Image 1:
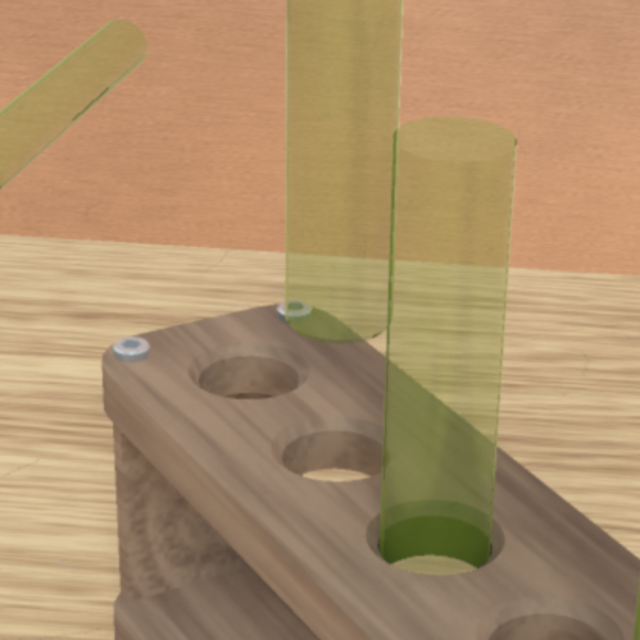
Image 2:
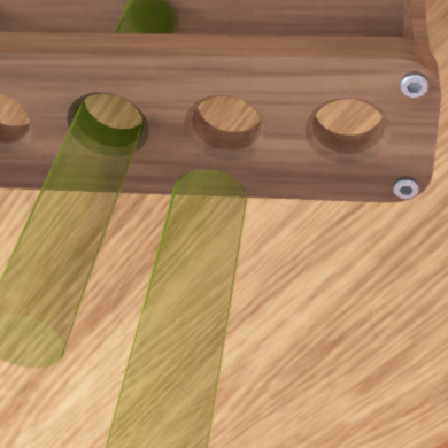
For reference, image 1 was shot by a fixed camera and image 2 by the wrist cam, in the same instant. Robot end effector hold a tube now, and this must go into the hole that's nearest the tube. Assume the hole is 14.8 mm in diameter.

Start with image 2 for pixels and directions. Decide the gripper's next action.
It's lined up and straight, so slide it straight in.
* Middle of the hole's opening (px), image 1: (336, 447)
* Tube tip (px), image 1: (339, 322)
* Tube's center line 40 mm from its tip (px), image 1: (344, 30)
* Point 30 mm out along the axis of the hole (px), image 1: (339, 248)
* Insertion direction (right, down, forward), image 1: [-0.05, 0.87, 0.49]
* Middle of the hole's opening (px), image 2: (225, 128)
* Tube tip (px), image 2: (210, 193)
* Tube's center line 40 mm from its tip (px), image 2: (171, 380)
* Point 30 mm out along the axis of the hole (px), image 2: (203, 234)
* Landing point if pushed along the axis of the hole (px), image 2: (224, 128)
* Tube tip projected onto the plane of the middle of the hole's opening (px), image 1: (336, 448)
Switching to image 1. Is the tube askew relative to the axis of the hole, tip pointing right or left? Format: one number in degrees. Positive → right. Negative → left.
0
